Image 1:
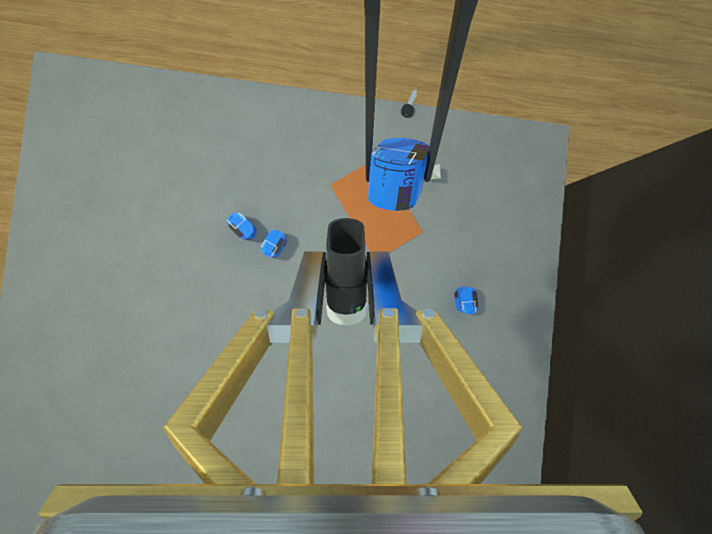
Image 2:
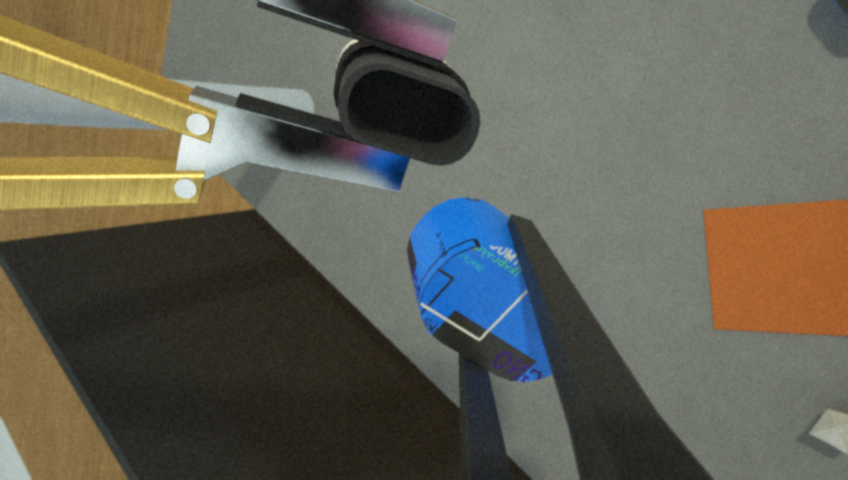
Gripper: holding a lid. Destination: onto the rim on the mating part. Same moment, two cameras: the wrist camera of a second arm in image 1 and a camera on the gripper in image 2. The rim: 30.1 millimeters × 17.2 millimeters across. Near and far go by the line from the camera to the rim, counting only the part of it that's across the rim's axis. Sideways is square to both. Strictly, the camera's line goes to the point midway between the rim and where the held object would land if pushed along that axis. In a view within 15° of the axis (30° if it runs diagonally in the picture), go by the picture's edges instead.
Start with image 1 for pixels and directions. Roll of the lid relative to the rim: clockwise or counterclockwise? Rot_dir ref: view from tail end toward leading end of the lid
clockwise
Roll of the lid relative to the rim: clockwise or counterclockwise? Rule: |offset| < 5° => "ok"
clockwise
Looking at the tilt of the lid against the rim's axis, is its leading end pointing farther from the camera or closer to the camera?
closer
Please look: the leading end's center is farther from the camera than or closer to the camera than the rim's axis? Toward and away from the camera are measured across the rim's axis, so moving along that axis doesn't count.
farther
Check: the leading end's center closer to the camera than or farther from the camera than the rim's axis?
farther
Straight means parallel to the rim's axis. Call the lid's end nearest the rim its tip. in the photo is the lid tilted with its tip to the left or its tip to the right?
left
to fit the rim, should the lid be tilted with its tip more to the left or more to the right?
right
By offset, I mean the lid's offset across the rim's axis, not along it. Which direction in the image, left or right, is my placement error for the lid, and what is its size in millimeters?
Right, 22 mm
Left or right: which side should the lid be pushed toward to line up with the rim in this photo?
left
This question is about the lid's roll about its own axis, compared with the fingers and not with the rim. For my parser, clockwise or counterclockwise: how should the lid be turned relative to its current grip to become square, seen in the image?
counterclockwise
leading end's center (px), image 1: [395, 194]
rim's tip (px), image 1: [345, 235]
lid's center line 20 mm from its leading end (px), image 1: [401, 153]
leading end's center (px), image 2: [482, 261]
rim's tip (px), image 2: [410, 116]
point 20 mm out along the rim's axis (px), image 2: [420, 141]
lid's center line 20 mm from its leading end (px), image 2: [506, 313]
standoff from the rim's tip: 8 mm
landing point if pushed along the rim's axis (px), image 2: [475, 246]
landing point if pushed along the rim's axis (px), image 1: [394, 208]
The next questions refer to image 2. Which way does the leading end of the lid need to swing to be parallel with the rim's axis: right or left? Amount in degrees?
0°
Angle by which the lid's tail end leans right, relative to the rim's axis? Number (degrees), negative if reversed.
0
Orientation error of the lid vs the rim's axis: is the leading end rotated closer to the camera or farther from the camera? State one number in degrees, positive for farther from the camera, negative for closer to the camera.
-4
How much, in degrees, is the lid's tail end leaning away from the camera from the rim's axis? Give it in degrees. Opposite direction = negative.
4
